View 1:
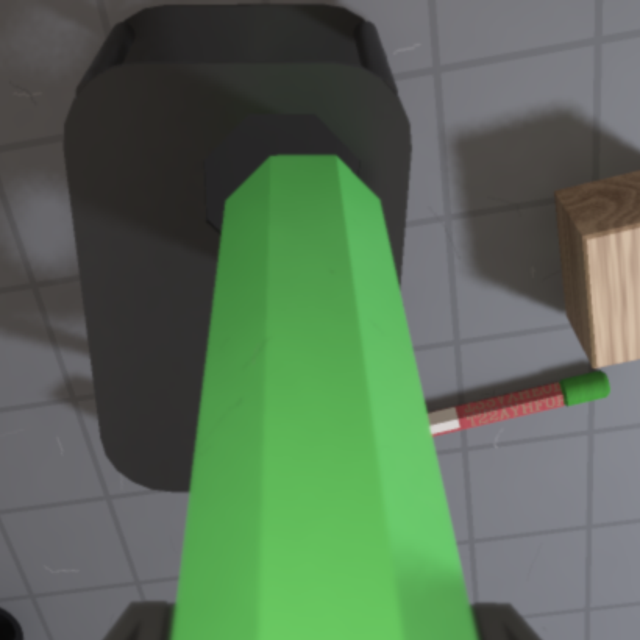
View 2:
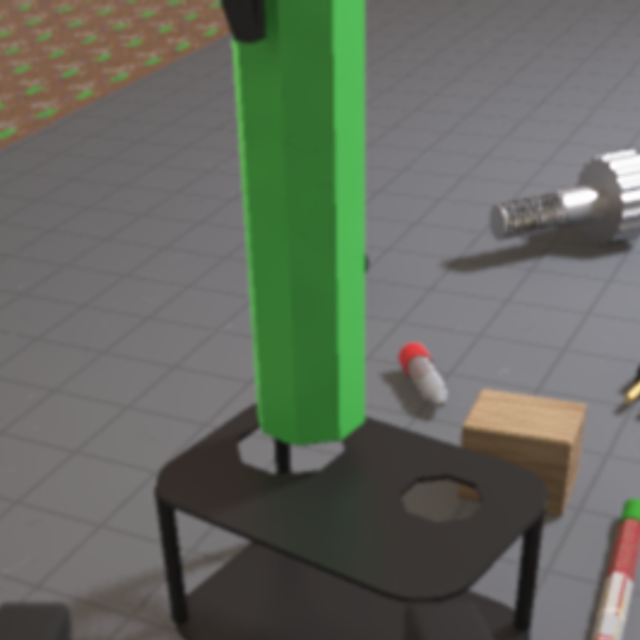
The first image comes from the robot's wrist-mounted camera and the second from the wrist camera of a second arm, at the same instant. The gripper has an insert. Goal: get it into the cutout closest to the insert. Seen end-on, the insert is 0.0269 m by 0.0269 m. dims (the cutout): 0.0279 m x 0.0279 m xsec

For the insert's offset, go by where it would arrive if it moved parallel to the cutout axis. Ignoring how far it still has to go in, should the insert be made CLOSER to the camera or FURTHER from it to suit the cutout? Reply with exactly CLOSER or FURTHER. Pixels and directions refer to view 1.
CLOSER
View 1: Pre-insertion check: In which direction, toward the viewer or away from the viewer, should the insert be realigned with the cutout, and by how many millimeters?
Toward the viewer, 4 mm
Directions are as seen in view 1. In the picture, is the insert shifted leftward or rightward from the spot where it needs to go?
It's shifted rightward.
